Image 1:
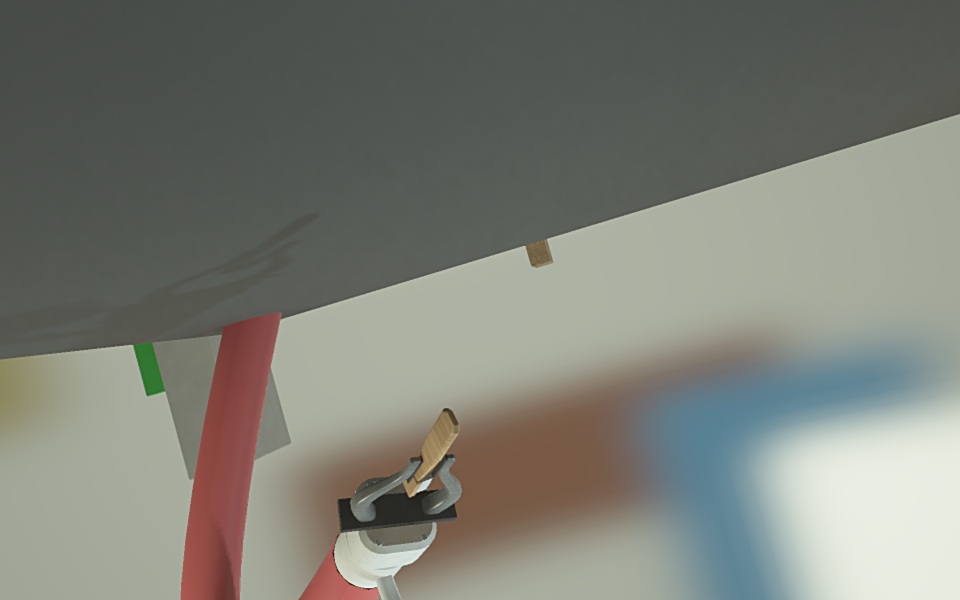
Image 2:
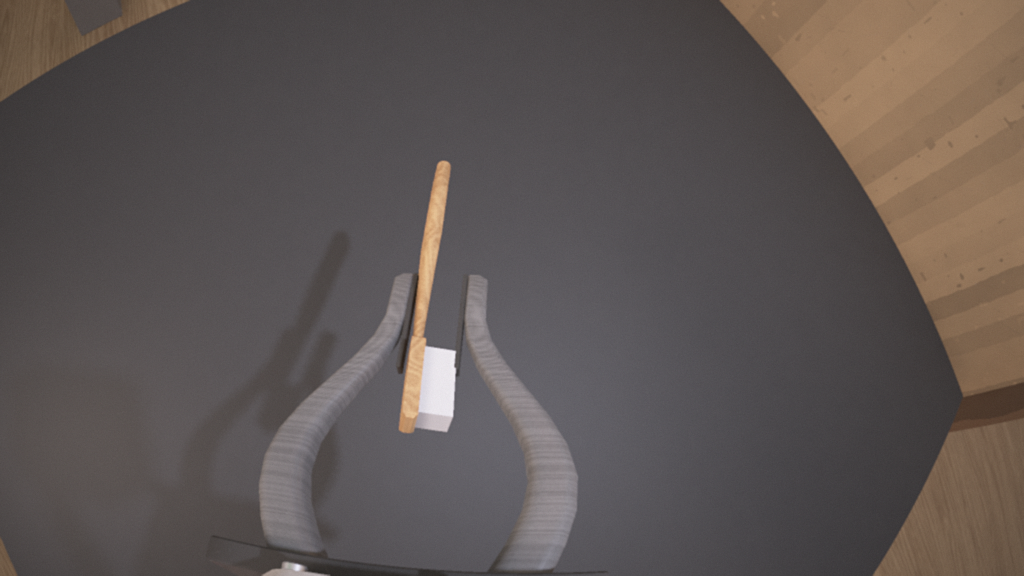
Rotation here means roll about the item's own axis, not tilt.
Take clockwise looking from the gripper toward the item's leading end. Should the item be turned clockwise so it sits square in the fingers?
No
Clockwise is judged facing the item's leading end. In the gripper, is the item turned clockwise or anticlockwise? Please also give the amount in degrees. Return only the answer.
15° anticlockwise
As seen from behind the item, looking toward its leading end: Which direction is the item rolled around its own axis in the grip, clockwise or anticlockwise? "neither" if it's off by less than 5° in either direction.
Clockwise
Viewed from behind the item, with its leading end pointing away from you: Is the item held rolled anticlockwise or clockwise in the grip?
Clockwise
